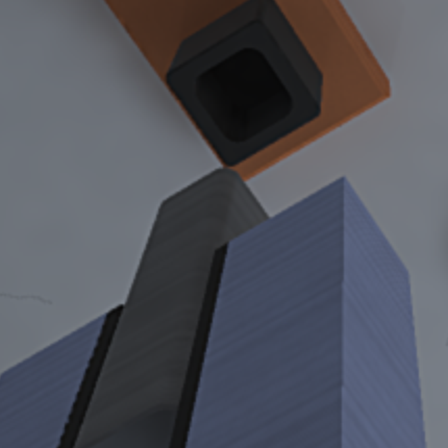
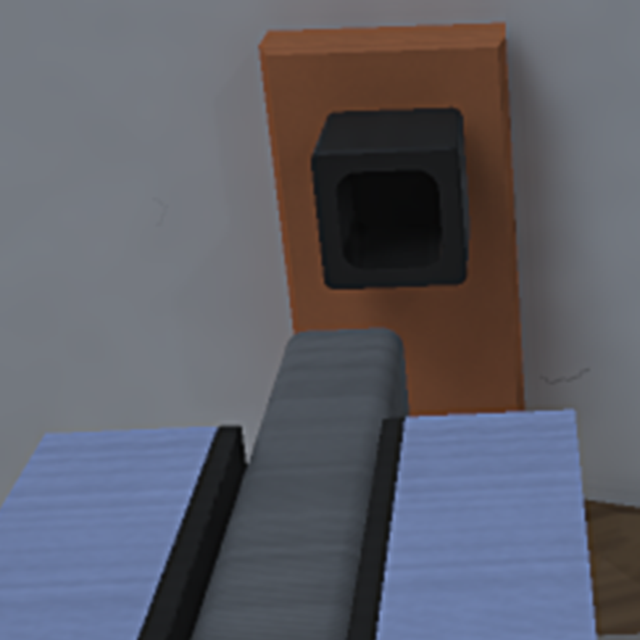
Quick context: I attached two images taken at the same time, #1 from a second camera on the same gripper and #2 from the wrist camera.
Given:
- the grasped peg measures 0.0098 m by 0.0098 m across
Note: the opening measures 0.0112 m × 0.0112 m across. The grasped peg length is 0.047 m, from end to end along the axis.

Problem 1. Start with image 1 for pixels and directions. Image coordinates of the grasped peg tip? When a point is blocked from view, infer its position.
x=217, y=219

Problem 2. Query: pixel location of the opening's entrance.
x=243, y=95

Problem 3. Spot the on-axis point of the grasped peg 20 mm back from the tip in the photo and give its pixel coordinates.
x=197, y=305

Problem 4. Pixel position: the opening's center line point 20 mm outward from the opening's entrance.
x=231, y=145

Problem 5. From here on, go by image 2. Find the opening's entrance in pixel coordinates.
x=390, y=220

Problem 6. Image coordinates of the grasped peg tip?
x=349, y=381

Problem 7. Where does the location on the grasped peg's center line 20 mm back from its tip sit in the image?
x=324, y=493

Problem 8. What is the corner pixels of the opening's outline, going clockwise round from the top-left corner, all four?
x=333, y=172, x=437, y=168, x=444, y=266, x=344, y=270

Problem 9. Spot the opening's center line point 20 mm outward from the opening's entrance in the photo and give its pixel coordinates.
x=376, y=284

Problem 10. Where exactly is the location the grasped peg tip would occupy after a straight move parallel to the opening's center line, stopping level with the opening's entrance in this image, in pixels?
x=384, y=219

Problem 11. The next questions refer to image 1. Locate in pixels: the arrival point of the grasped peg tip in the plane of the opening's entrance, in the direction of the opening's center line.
x=247, y=94

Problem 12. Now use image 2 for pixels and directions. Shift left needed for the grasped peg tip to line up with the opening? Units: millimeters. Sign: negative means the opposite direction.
-1

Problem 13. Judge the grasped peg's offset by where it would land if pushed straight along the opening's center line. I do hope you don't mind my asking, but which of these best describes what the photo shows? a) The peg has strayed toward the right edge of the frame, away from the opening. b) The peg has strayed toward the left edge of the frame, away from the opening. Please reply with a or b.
b
